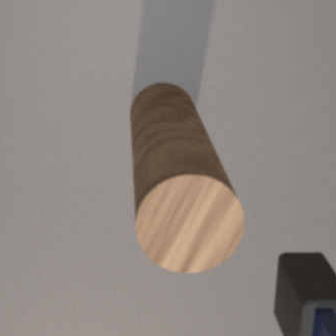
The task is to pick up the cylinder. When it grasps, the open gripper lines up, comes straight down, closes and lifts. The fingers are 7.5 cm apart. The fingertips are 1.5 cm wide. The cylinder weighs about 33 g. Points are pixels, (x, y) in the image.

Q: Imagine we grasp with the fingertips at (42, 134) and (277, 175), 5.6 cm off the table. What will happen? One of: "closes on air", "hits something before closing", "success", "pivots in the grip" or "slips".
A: success
